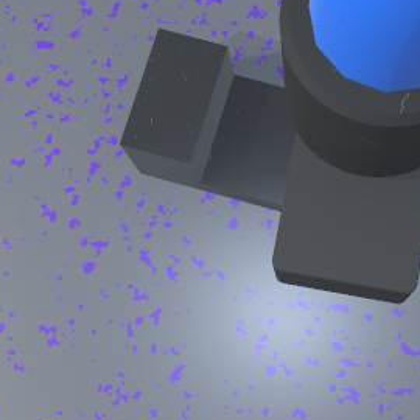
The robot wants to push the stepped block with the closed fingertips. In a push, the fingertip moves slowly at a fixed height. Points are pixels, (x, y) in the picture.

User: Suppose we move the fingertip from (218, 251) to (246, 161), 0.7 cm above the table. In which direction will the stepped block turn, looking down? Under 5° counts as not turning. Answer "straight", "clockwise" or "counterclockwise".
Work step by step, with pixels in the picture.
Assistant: In the picture, it goes mostly up.
The center of mass is at (207, 122). Projected to the push's height, it's at (210, 131).
The push's line passes right of the center of mass.
Pushing up, right of the center of mass, turns it counterclockwise.
Answer: counterclockwise
